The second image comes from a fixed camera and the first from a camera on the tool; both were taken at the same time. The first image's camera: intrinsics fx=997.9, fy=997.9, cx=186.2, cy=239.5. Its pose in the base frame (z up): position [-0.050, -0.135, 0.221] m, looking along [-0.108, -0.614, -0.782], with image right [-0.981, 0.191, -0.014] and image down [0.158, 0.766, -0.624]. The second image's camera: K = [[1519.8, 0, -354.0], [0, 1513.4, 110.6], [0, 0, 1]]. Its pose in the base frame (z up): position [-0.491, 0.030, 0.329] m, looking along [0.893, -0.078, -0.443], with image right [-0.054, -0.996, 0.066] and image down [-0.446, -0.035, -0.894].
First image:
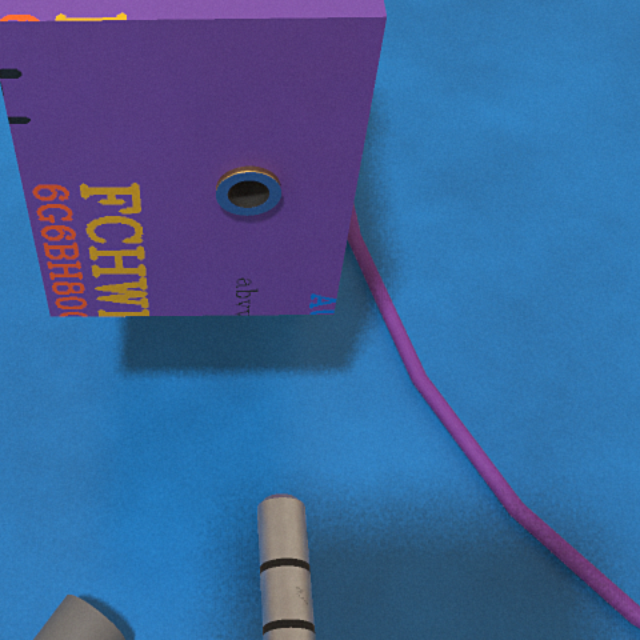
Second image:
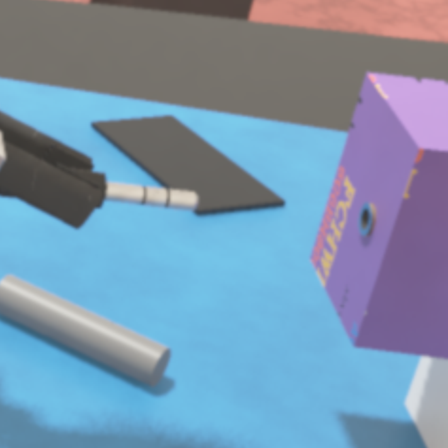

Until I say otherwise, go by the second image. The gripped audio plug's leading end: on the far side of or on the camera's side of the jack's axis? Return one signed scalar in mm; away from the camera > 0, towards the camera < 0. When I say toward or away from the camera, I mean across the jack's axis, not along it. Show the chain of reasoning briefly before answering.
The second image: leading end at [195, 202], jack at [365, 219]
The first image: leading end at [280, 500], jack at [248, 194]
Let g be the gap along the axis, d the offset away from the second image's camera, and s the offset downward in the second image
s ≈ 1.3 mm
In the second image it looks 50.1 mm out along the axis: 0.94 g + 0.35 d = 50.1
In the first image it looks 2.1 mm across the axis (right is positive): -0.92 d + 0.4 s = 2.1
Solving: g = 53.9 mm, d = -1.7 mm
So: -1.7

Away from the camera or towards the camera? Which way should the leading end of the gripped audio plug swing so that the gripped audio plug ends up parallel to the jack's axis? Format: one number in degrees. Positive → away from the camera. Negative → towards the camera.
0

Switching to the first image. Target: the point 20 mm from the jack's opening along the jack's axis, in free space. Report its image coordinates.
[253, 291]

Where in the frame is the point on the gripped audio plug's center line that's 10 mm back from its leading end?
[285, 575]

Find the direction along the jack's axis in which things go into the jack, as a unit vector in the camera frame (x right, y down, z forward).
[0.00, -0.78, 0.62]

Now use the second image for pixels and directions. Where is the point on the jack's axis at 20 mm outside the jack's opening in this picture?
[301, 211]

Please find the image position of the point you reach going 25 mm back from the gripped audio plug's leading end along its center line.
[117, 192]

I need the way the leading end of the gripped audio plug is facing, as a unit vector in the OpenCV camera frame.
[0.99, 0.12, -0.09]

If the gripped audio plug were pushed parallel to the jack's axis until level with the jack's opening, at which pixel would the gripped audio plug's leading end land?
[366, 223]

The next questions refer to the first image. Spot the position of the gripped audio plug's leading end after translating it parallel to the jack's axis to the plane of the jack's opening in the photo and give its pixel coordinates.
[261, 195]
